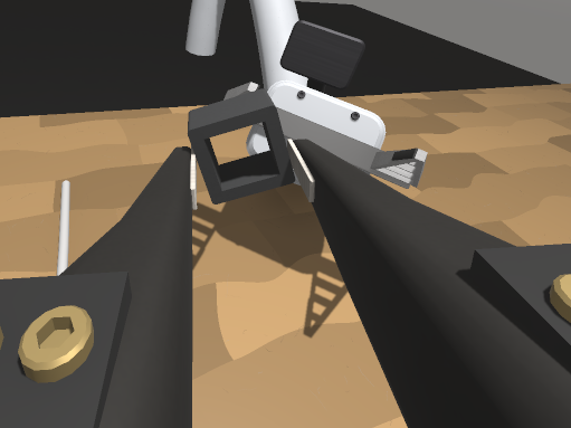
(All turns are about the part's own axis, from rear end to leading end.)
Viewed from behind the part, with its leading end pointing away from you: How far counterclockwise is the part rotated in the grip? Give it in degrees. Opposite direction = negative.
+14
